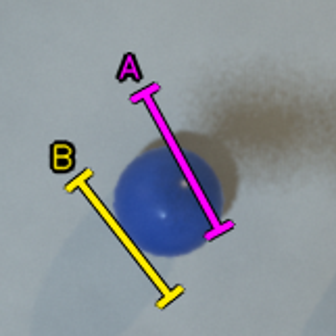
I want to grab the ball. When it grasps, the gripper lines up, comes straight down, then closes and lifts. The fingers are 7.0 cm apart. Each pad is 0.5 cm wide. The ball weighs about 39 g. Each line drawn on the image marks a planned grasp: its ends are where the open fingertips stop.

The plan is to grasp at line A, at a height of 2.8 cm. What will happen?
It slips out as the fingers close.
